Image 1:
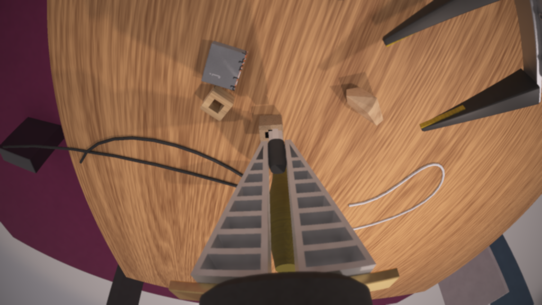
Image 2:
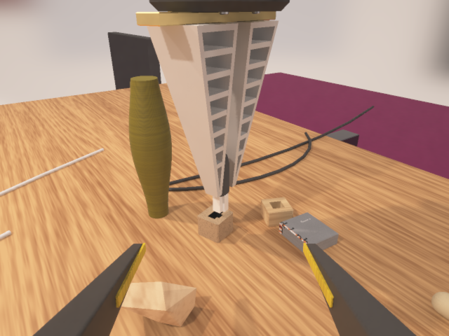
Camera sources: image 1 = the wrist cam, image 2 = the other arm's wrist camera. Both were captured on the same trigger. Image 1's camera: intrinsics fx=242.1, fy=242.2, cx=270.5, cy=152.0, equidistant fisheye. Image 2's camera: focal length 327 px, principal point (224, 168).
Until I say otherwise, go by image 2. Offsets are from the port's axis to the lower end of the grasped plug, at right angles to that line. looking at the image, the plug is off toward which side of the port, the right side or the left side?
the right side

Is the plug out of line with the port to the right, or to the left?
right

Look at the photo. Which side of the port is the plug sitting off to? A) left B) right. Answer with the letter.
B

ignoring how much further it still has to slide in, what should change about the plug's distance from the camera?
make it farther

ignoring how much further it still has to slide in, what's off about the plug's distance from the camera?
it's too close
